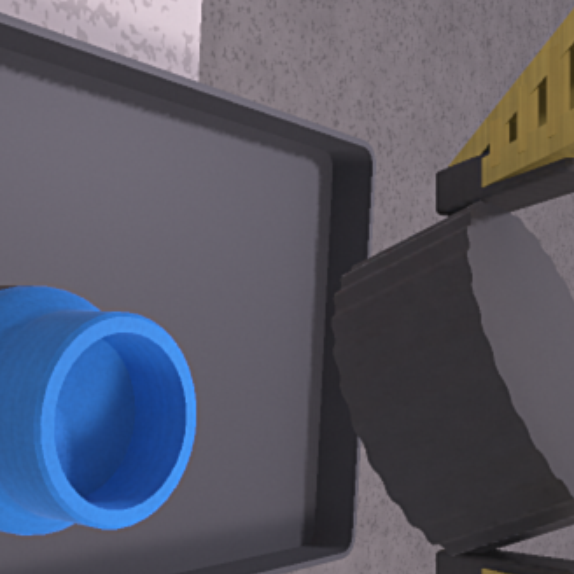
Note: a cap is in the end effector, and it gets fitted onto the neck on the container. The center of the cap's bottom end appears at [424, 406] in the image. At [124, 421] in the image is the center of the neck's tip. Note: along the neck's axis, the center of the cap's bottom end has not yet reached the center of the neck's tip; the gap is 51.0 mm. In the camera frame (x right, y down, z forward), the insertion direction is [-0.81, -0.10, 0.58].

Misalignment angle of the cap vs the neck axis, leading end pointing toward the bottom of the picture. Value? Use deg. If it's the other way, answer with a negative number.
+25

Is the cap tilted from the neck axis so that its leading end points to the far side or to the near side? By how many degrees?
Near side, 2 degrees

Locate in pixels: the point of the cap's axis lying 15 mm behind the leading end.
[536, 360]

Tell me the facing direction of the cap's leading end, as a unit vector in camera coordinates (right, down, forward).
[-0.80, 0.33, 0.50]

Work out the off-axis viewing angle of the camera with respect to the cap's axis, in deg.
66 degrees

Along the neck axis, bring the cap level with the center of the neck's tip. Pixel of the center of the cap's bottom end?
[128, 380]

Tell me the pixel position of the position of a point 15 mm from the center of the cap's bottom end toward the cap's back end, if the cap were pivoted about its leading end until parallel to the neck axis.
[539, 417]
